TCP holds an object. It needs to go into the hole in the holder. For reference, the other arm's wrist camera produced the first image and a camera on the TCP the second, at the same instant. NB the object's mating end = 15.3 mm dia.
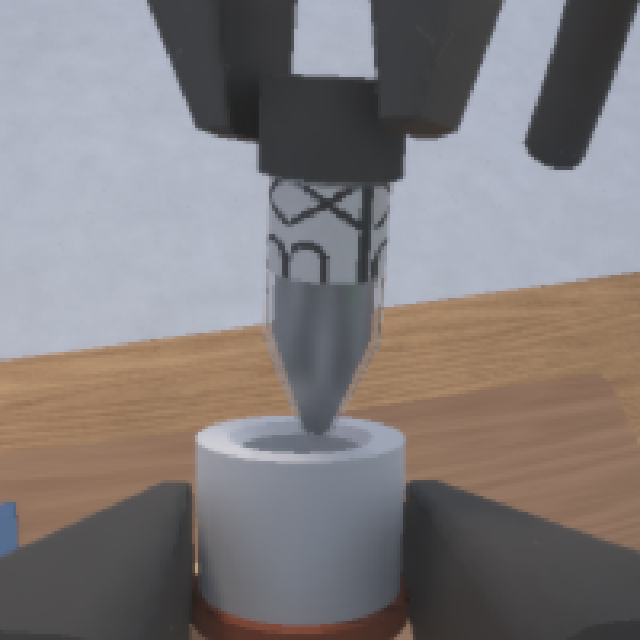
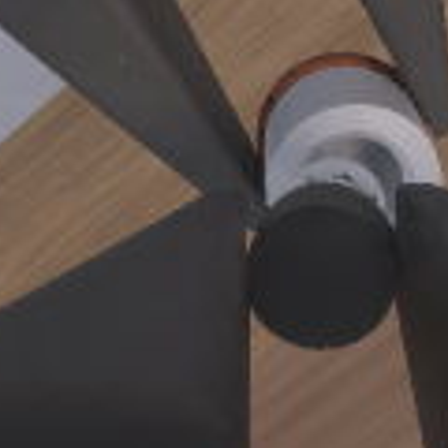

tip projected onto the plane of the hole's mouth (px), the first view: (315, 439)
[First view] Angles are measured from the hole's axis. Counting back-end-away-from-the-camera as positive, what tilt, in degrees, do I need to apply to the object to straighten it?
11 degrees
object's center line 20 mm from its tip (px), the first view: (324, 293)
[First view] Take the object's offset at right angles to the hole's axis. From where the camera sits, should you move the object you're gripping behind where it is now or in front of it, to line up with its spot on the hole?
Behind
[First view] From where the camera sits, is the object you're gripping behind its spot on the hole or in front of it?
In front
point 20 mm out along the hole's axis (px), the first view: (301, 291)
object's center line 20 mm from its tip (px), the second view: (332, 218)
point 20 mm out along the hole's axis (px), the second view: (367, 240)
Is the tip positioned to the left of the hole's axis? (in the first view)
no
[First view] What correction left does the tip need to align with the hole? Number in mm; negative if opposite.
2
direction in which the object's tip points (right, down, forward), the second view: [0.09, -0.06, 0.99]
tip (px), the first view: (315, 435)
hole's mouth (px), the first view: (300, 436)
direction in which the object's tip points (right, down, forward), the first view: [-0.03, 0.96, 0.29]
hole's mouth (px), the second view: (354, 188)
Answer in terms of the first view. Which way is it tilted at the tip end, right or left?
left
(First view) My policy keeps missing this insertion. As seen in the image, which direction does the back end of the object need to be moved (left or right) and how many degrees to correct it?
Left, 3 degrees
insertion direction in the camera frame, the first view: [0.00, 1.00, 0.09]
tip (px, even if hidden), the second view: (339, 186)
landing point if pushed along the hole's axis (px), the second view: (339, 184)
